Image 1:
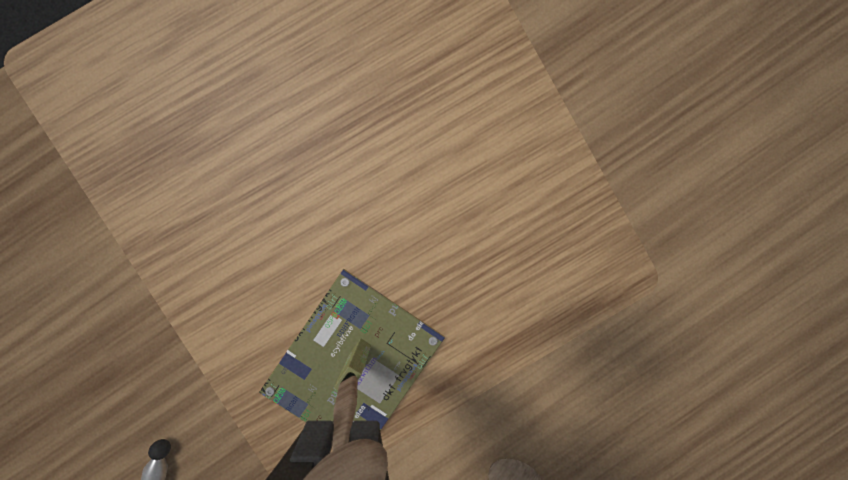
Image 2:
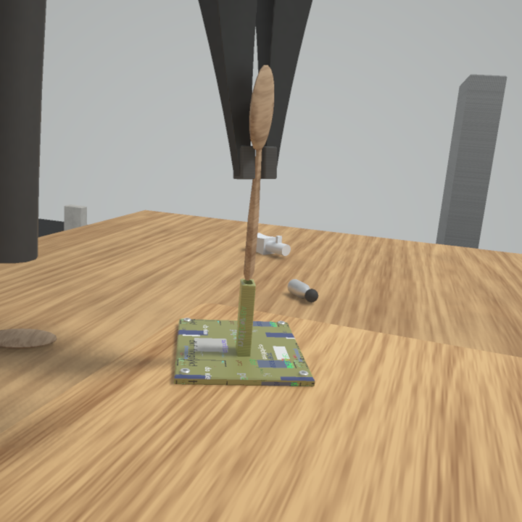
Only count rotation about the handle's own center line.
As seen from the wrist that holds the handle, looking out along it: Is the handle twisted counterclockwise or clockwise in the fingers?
Counterclockwise
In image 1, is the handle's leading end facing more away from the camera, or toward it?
Away
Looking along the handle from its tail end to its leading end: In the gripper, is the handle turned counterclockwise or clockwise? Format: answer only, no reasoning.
Counterclockwise
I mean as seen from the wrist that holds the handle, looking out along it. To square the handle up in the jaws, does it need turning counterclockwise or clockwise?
Clockwise
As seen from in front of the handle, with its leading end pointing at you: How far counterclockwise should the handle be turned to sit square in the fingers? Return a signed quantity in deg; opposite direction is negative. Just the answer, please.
29.3
